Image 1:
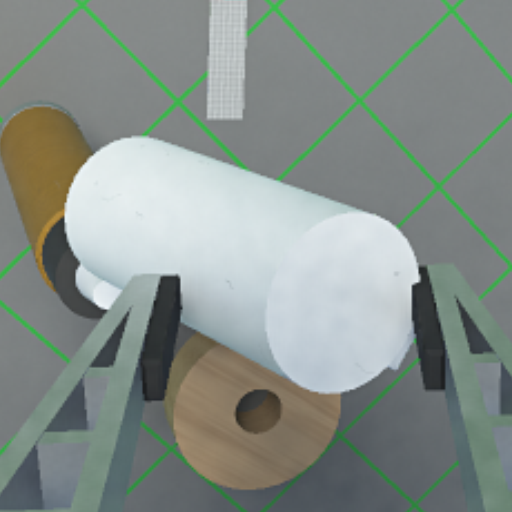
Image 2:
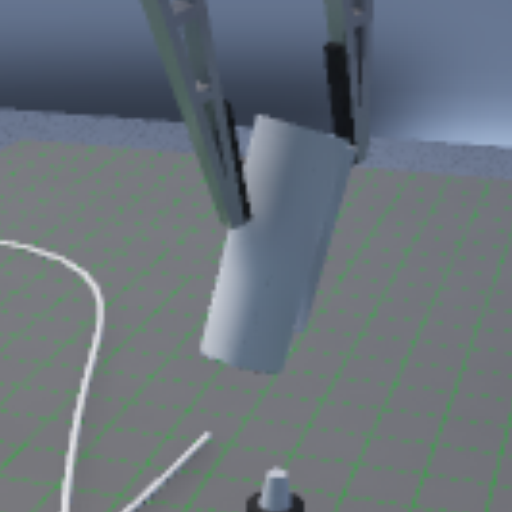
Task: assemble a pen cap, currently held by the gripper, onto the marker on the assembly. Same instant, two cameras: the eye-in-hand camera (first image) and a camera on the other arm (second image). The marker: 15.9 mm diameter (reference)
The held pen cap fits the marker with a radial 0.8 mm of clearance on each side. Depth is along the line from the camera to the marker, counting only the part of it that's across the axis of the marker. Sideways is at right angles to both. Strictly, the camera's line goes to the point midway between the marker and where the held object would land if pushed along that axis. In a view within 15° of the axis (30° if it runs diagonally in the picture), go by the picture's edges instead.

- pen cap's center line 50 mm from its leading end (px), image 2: (300, 135)
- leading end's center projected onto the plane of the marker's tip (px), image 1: (111, 172)
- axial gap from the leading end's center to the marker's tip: 21 mm
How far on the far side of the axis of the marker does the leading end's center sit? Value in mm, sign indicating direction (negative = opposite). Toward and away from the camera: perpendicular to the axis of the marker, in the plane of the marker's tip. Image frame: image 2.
17
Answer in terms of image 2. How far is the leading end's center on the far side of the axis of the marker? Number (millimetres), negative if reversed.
17
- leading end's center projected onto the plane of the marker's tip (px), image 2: (239, 440)
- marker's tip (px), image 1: (108, 294)
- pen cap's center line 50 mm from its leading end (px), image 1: (336, 300)
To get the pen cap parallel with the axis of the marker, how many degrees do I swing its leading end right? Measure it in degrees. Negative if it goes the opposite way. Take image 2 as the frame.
13
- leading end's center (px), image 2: (241, 360)
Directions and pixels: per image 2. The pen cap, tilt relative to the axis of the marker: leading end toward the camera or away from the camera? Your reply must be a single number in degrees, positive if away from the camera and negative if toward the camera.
-12
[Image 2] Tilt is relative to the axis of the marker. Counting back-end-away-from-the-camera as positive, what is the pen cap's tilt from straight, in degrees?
12 degrees
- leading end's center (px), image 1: (133, 210)
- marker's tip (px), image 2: (277, 473)
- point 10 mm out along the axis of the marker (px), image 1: (118, 316)
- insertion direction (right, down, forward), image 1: [-0.31, -0.31, 0.90]
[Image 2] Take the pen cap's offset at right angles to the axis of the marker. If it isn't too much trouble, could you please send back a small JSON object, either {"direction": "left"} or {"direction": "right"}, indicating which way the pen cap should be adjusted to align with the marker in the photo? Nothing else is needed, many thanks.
{"direction": "right"}
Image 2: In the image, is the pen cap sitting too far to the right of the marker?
No
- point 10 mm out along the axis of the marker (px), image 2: (279, 435)
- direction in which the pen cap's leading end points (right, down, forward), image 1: [-0.58, -0.23, 0.78]
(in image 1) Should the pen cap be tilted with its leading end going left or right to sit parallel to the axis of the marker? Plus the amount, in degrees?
right, 17 deg
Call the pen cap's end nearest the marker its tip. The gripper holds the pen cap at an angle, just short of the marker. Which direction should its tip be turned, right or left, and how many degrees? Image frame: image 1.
Right, 17 degrees
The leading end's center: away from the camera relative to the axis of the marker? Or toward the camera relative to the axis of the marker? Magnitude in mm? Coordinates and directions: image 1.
toward, 18 mm
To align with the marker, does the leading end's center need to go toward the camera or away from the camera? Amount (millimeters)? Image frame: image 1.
away, 18 mm
